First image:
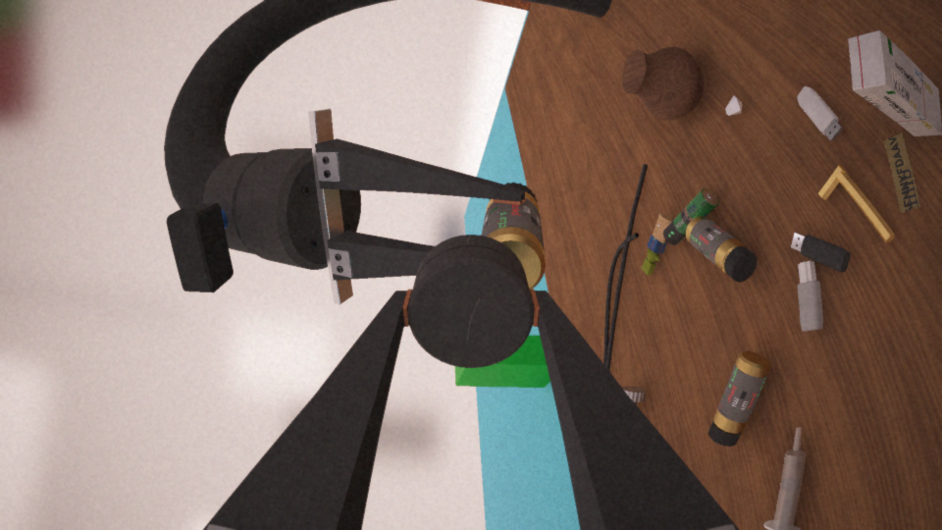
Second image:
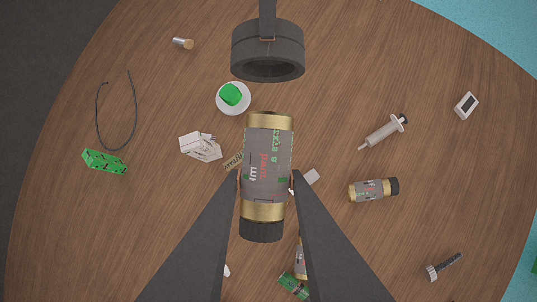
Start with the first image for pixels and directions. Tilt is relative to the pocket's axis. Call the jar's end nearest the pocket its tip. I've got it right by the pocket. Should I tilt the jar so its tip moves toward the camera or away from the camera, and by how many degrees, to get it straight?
Tip toward the camera, 4°

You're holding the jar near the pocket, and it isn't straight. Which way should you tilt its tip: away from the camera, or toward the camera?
toward

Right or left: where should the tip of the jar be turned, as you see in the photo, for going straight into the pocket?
right

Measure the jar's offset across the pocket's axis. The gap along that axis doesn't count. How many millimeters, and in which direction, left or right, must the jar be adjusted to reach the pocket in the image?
16.4 mm, left

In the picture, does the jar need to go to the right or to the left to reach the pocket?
It needs to go to the left.

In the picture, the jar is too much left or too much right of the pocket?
Too much right

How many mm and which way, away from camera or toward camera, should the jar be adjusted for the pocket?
3.1 mm toward the camera.

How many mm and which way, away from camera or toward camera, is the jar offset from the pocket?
3.1 mm away from the camera.

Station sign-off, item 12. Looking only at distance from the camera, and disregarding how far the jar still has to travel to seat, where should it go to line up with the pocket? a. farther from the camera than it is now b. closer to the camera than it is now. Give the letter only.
b
